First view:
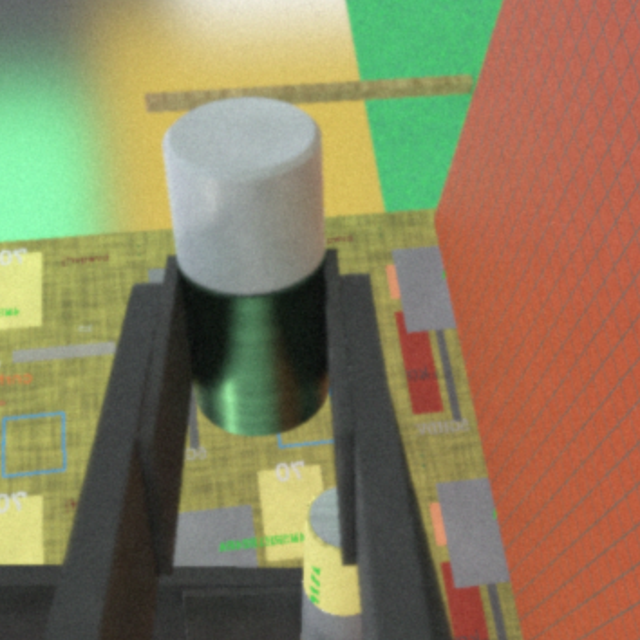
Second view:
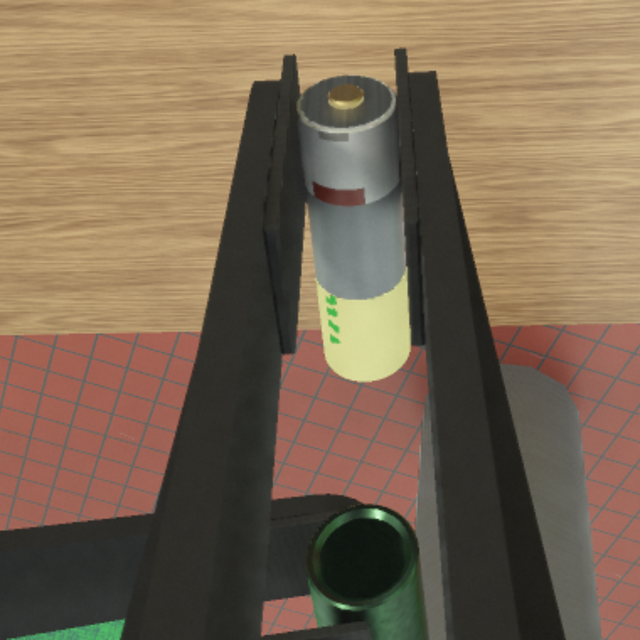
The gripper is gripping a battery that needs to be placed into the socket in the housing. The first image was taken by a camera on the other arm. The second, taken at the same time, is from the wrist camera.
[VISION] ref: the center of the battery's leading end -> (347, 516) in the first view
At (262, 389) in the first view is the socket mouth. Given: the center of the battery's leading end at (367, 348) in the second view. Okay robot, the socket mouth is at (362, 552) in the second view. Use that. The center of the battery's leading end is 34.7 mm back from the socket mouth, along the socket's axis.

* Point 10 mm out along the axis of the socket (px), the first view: (266, 437)
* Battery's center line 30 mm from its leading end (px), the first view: (340, 617)
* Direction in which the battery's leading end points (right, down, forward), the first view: [0.04, -0.79, -0.61]
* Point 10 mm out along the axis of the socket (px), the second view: (355, 514)
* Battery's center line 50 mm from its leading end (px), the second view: (346, 100)
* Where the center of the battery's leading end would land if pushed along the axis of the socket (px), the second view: (386, 487)
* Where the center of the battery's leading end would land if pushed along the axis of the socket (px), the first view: (345, 365)

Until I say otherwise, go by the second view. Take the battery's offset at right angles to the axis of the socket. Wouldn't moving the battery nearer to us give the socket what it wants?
Yes

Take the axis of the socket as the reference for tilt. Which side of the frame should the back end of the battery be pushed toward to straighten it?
Left

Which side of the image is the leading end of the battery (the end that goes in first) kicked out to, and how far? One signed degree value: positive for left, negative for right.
2°

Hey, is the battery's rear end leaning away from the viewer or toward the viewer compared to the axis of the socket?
Toward

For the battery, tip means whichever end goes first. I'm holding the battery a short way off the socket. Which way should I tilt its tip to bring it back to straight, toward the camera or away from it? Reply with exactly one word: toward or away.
toward
